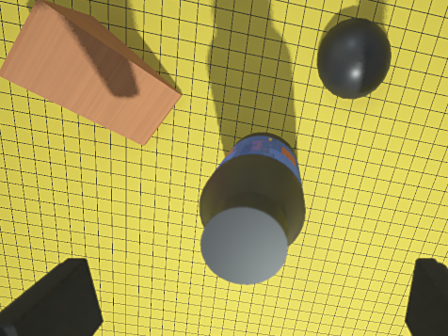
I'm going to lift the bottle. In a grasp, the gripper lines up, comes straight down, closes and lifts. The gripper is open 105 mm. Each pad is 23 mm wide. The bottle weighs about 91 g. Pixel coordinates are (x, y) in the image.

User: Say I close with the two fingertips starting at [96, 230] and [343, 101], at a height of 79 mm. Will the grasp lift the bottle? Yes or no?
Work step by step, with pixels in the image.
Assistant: Way in: clear.
The fingers overlap it by 24 mm from their tips.
They meet a corner or a slope.
That's too steep for friction to hold.
Answer: No
